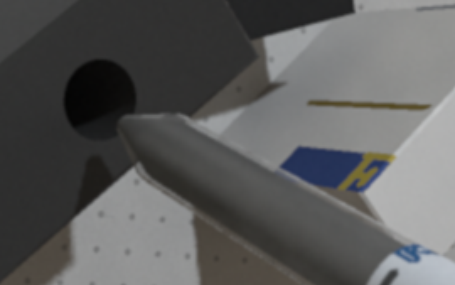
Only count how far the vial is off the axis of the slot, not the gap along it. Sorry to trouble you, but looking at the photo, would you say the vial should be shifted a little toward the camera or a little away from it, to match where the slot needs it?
away
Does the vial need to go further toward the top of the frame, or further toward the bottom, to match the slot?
Further toward the top
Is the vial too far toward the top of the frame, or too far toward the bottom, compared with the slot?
Too far toward the bottom
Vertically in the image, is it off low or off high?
Low
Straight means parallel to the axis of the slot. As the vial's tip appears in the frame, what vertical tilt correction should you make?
Tip tilted down
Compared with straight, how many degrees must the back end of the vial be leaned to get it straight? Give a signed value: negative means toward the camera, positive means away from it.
-11°
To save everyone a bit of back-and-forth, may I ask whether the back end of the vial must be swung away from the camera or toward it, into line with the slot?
Toward
